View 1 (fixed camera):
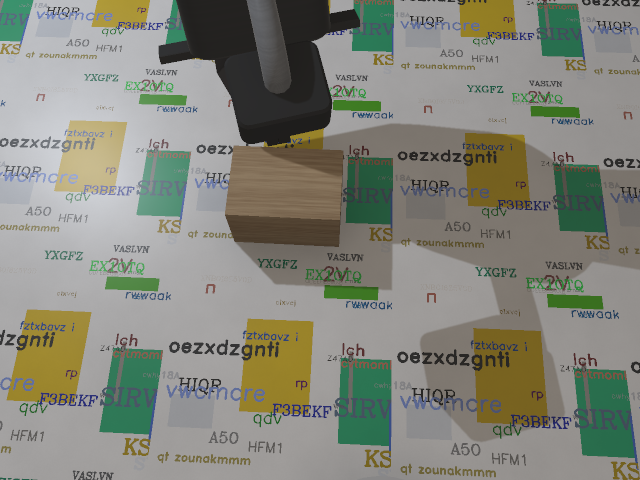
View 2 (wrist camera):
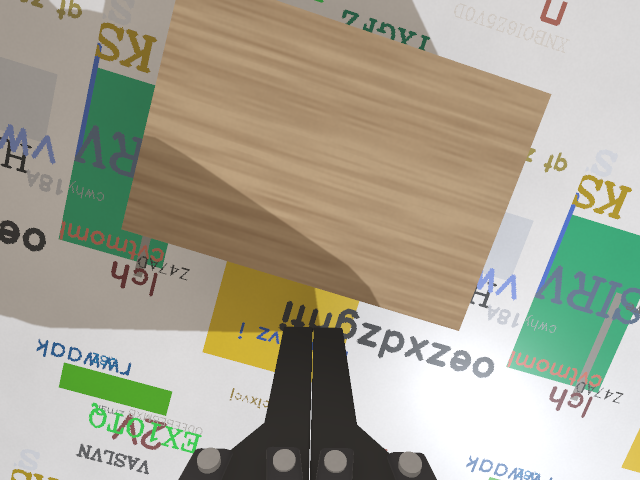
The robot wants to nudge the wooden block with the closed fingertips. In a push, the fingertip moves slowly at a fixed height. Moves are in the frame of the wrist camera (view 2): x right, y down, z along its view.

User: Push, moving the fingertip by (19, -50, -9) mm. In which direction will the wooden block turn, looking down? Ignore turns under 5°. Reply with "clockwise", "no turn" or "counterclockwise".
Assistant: counterclockwise

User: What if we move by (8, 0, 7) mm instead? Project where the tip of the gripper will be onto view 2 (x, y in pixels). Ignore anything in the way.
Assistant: (337, 343)

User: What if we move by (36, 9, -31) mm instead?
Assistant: (468, 423)
